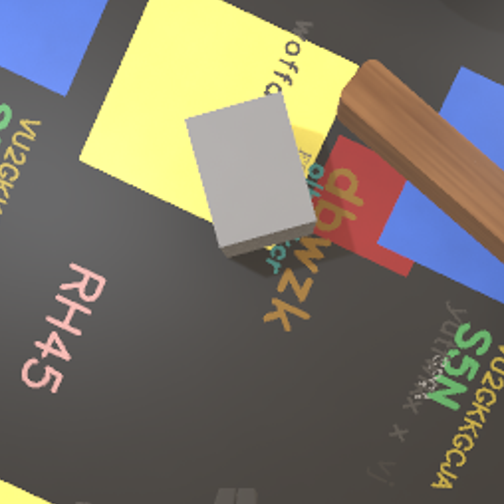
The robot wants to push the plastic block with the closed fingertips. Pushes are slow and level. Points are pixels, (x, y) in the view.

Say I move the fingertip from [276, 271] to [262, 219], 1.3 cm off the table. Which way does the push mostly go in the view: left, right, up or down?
up

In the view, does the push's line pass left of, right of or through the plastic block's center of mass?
Through it

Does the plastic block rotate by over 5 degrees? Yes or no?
No
